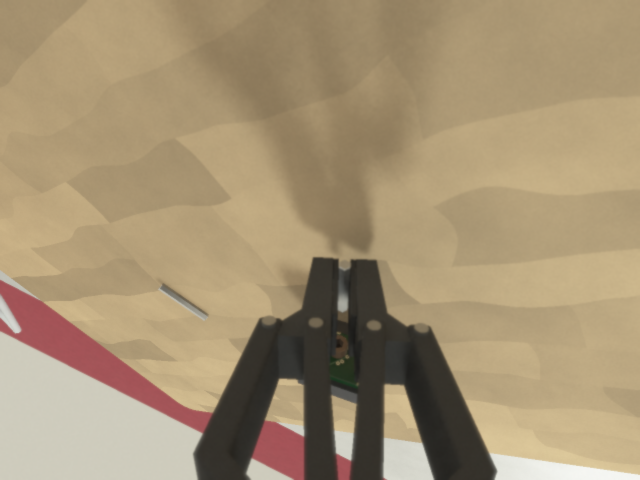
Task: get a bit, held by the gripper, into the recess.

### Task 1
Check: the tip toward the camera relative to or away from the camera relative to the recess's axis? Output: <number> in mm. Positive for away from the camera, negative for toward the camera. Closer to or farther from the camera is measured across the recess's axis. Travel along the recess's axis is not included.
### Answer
2.4

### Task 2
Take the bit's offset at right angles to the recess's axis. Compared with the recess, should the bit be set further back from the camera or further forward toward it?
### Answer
Further forward

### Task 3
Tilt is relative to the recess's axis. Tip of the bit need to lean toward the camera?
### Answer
Yes

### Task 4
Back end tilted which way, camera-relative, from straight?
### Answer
Toward the camera.

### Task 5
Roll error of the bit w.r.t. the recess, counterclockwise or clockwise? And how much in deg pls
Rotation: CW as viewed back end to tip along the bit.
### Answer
Counterclockwise, 16.9 deg

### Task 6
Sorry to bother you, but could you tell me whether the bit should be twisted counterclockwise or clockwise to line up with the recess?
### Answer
Clockwise

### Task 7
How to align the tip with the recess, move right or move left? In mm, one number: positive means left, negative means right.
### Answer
0.5
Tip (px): (342, 307)
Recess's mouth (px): (338, 343)
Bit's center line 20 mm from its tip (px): (343, 284)
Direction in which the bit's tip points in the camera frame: [0.01, 0.59, 0.81]
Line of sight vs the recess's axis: 26.9 deg
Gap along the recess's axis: 28.8 mm
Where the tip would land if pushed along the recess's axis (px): (339, 338)
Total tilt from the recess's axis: 3.8 deg
